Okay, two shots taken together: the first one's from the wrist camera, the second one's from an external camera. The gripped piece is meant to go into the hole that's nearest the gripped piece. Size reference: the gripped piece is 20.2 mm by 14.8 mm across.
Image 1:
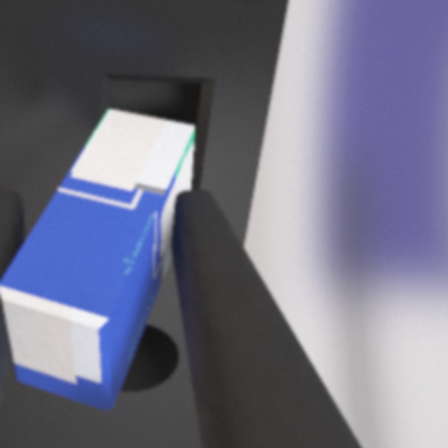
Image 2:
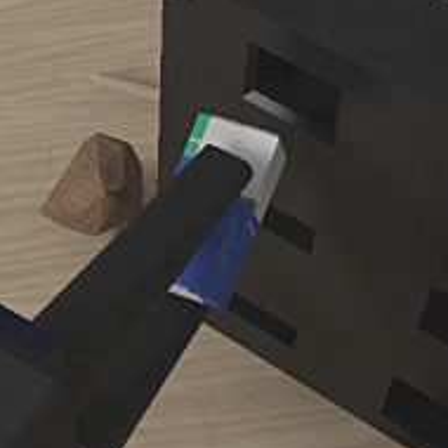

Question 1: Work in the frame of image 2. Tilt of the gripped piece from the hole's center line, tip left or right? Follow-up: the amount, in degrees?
18° left

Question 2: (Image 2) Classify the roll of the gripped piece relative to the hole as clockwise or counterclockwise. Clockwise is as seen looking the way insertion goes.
counterclockwise

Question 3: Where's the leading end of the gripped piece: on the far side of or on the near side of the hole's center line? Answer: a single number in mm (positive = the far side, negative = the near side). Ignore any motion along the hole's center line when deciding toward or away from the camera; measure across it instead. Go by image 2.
2.7

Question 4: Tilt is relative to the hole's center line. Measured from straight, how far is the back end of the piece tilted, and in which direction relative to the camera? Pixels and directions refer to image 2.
16°, away from the camera

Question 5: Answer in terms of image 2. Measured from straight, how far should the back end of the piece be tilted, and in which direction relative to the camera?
16°, toward the camera
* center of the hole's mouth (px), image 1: (152, 139)
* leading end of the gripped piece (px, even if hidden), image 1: (151, 160)
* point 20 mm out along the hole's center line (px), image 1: (161, 193)
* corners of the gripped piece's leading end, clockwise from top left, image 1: (116, 111), (189, 126), (184, 206), (117, 190)
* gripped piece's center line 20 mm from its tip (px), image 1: (111, 241)
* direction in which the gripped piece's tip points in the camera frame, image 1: [0.36, -0.59, 0.73]
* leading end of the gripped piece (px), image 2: (245, 132)
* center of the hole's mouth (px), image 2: (291, 94)
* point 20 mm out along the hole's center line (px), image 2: (245, 149)
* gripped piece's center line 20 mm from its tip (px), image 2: (214, 208)
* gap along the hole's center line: 14.8 mm
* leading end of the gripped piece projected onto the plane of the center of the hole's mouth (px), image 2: (278, 92)
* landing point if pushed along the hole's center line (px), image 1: (145, 123)

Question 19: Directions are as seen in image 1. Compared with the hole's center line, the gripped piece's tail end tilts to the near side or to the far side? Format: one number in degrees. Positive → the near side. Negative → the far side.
-8

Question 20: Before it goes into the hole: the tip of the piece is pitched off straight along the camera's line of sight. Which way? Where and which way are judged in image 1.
Toward the lens
